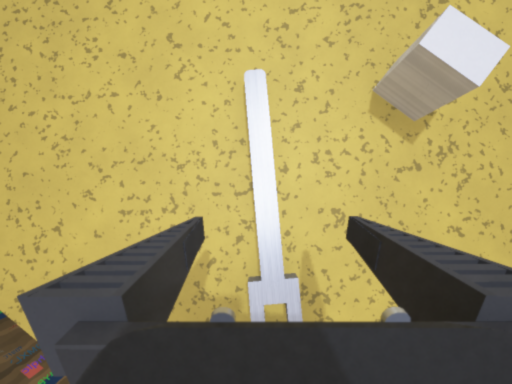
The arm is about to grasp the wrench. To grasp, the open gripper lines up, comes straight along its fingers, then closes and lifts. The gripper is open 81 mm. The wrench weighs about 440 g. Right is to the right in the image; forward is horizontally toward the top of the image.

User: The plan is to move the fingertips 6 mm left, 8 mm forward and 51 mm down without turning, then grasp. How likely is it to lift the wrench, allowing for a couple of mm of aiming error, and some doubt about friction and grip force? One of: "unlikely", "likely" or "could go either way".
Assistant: could go either way

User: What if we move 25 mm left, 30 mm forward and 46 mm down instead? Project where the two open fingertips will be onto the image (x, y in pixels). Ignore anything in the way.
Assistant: [191, 184] and [288, 183]

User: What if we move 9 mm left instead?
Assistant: [187, 227] and [330, 227]

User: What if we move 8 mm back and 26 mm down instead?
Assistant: [214, 234] and [328, 233]

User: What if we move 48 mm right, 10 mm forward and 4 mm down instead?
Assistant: [287, 209] and [424, 208]

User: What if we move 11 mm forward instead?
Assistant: [204, 208] and [346, 207]

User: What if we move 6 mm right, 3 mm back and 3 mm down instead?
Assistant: [216, 232] and [355, 232]
